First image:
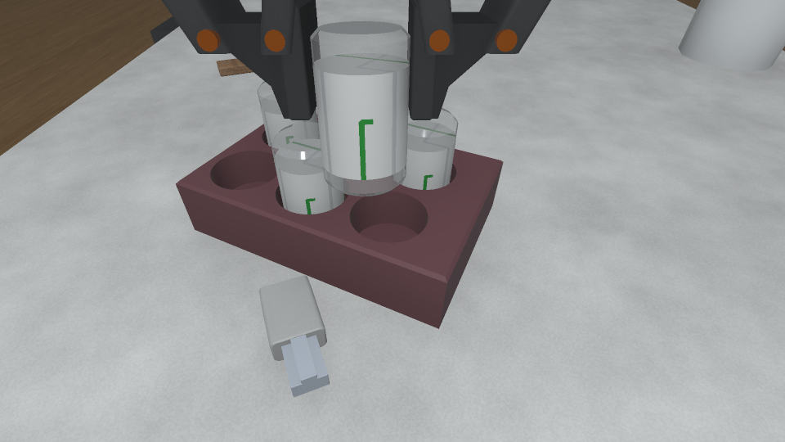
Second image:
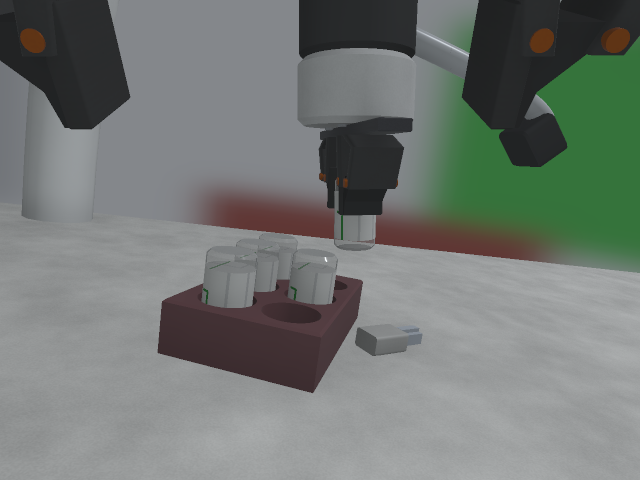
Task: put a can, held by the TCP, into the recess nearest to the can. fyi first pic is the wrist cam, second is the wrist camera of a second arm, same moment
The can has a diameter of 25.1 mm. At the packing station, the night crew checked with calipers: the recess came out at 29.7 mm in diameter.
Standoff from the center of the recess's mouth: 26 mm
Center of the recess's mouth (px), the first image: (388, 215)
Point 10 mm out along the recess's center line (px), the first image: (389, 194)
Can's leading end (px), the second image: (354, 247)
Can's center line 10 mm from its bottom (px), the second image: (354, 231)
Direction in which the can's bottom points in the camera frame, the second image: [-0.01, 0.98, 0.19]
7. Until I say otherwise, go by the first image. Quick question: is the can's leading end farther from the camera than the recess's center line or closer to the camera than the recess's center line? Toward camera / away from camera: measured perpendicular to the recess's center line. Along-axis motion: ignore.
Closer
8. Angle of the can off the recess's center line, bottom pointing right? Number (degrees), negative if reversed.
1
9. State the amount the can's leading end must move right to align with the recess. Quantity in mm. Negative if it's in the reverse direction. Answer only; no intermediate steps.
8
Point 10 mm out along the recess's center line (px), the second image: (326, 268)
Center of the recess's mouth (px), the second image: (324, 283)
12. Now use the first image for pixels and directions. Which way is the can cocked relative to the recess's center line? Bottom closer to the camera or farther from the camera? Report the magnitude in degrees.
8 degrees closer
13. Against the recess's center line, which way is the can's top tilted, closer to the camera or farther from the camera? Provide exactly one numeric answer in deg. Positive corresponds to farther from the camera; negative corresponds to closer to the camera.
8
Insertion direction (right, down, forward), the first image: [-0.01, 0.75, 0.66]
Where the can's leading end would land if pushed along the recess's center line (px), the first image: (366, 240)
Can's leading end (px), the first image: (365, 178)
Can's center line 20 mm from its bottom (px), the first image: (363, 115)
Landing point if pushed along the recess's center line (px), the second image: (348, 288)
